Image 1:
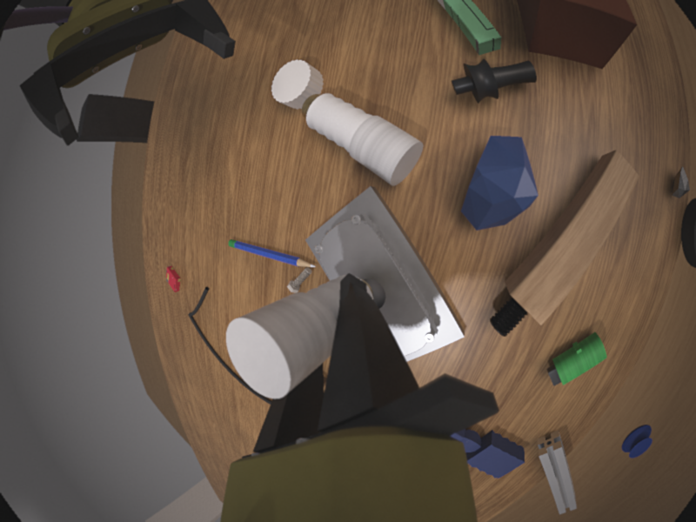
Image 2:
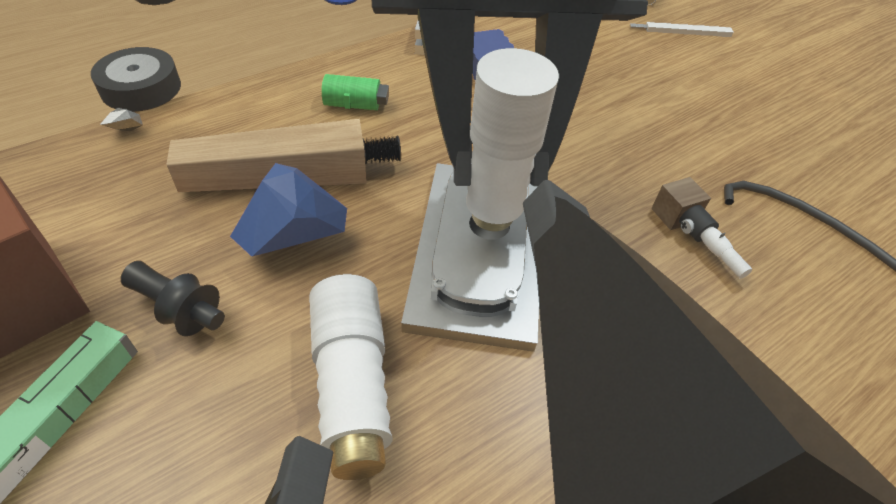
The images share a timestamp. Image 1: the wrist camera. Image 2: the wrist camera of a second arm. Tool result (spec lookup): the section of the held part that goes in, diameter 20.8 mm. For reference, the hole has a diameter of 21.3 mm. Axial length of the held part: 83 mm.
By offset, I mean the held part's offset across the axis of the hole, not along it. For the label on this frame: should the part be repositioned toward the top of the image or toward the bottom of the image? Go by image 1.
Bottom
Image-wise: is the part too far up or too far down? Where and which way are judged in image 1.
Too far up
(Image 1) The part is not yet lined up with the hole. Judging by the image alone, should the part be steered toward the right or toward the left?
Toward the right
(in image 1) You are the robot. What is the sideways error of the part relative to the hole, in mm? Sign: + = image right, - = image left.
-3 mm
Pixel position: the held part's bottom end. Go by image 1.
(357, 294)
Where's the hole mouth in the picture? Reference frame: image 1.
(369, 295)
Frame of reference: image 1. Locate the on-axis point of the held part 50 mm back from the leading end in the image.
(308, 326)
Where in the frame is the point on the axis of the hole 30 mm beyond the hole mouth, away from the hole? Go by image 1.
(348, 312)
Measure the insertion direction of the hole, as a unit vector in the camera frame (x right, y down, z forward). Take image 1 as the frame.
[0.45, -0.18, 0.87]
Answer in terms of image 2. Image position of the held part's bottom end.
(492, 216)
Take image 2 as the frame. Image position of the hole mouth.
(489, 224)
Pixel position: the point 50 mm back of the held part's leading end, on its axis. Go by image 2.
(506, 137)
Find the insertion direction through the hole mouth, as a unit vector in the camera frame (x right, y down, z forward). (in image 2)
[-0.06, 0.64, 0.77]
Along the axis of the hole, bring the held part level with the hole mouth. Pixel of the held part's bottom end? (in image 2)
(490, 231)
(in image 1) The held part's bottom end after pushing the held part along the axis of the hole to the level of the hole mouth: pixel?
(364, 289)
